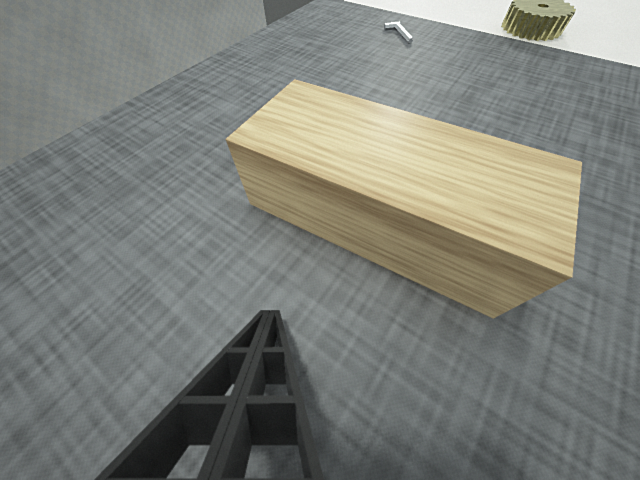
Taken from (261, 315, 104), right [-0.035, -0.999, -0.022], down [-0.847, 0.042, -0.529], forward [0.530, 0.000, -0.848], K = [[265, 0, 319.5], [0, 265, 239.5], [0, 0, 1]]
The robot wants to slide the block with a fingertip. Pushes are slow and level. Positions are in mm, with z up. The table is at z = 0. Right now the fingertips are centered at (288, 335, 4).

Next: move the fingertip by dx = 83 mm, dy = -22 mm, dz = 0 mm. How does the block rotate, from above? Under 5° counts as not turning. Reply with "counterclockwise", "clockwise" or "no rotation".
clockwise
